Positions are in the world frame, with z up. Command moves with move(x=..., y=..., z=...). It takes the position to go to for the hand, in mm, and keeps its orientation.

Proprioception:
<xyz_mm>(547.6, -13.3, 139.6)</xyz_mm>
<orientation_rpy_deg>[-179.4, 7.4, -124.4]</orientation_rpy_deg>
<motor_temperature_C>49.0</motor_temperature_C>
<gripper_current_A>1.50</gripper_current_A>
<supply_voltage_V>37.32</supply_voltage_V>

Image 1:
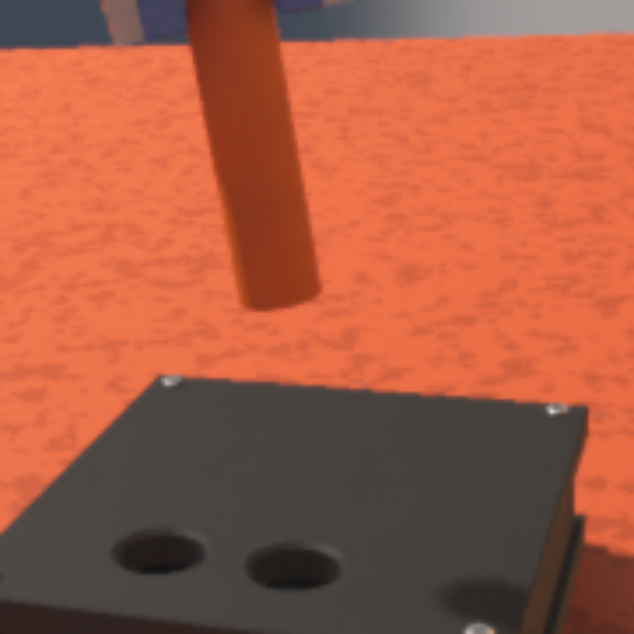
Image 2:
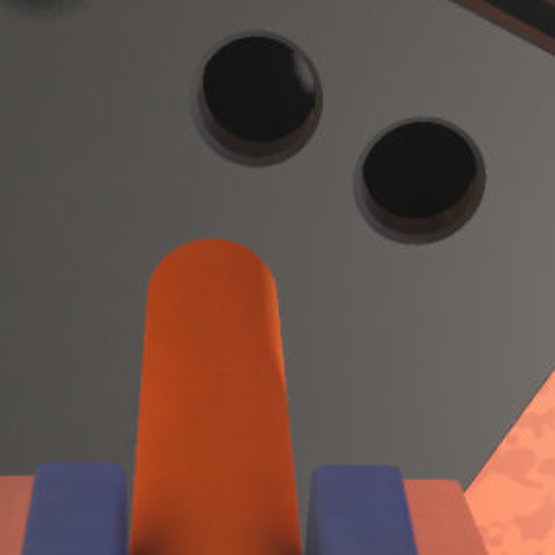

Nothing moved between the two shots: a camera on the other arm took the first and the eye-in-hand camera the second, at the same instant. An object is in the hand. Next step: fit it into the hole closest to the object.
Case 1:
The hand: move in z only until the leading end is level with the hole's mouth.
move(x=547.6, y=-13.3, z=94.8)
